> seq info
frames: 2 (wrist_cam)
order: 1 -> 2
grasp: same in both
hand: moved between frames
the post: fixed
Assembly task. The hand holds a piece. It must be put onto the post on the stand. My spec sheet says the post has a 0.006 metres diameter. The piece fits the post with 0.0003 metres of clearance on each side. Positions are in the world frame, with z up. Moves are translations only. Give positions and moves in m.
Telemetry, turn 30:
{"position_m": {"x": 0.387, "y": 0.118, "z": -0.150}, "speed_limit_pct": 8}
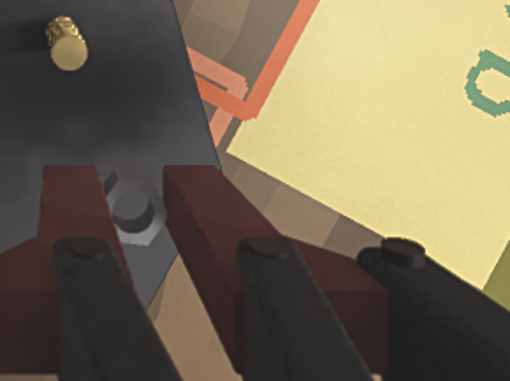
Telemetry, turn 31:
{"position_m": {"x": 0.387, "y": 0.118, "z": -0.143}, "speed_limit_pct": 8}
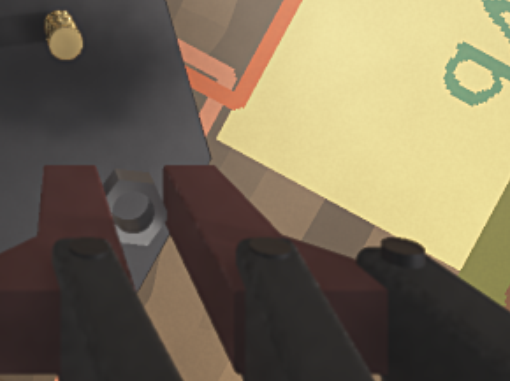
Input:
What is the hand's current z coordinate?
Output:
-0.143

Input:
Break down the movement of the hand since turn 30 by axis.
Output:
{"x": 0.000, "y": 0.000, "z": 0.007}
